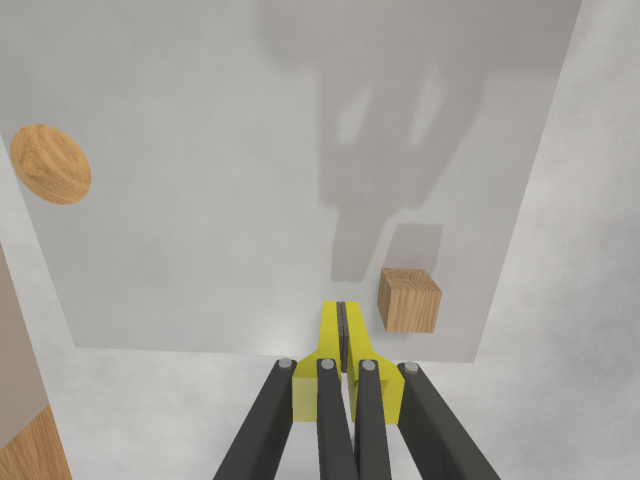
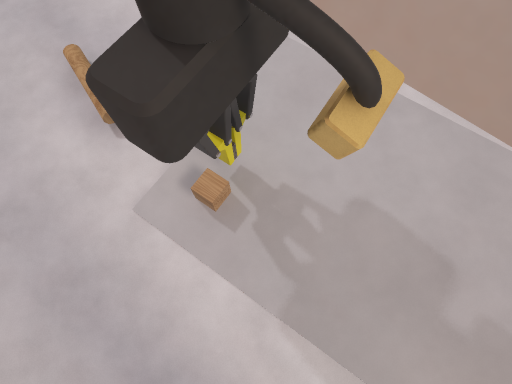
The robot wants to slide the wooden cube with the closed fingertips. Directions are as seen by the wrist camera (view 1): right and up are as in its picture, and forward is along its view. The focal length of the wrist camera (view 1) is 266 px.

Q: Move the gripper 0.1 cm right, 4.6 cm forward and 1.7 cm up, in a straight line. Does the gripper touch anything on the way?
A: Yes
